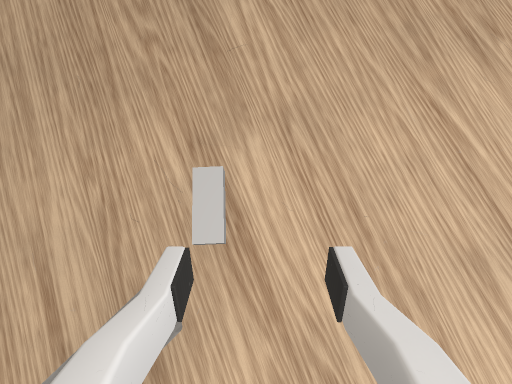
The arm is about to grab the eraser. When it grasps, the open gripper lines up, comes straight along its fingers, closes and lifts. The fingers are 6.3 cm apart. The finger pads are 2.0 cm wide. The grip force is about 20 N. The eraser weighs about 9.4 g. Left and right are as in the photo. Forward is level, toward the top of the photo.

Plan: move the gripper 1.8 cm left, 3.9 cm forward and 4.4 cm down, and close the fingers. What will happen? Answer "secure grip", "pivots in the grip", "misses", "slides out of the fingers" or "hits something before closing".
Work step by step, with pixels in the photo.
Open fingertips: (183, 200) and (279, 200)
Their height above the table: 1.1 cm
Way in: clear.
The fingers overlap it by 0.9 cm from their tips.
Width at the pads: 2.0 cm
Once gripped, the pads press on it head-on.
Weight: about 9.4 g
Center of mass: (209, 205)
The pads can hold that.
Answer: secure grip

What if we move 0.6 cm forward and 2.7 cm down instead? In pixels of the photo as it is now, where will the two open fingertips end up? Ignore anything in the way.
(203, 251) and (314, 250)

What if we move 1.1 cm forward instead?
(193, 239) and (325, 239)

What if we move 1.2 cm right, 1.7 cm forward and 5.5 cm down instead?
(230, 236) and (324, 236)

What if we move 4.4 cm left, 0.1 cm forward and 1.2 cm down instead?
(111, 260) and (234, 260)

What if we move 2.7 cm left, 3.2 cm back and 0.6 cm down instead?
(134, 334) and (269, 334)

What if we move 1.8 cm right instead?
(230, 263) and (365, 263)
